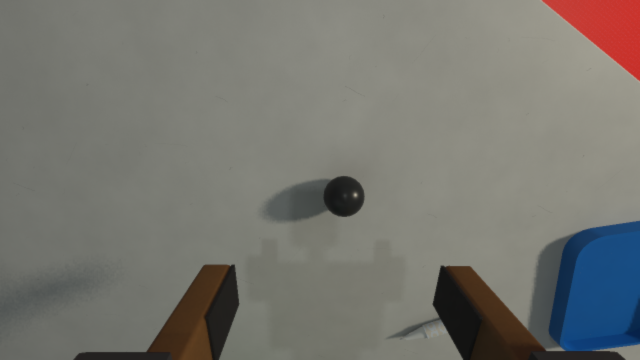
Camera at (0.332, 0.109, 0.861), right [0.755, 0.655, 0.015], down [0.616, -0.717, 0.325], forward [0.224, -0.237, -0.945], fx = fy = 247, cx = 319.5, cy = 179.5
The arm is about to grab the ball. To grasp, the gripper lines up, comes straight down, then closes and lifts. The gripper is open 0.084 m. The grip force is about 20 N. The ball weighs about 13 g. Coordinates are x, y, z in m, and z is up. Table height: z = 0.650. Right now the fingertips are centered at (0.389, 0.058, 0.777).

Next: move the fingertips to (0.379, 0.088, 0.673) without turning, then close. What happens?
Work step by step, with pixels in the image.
Open fingertips: (289, 157) and (396, 158)
Their height above the table: 0.023 m
Way in: clear.
Between the pads: nothing. They close 0.008 m to the side of it.
Answer: The fingers miss it, and close on air.

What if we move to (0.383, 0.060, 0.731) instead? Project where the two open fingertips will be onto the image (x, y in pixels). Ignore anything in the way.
(255, 221) and (397, 222)

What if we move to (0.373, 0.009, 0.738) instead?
(188, 273) and (328, 273)

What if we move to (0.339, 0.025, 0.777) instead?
(89, 269) and (297, 270)
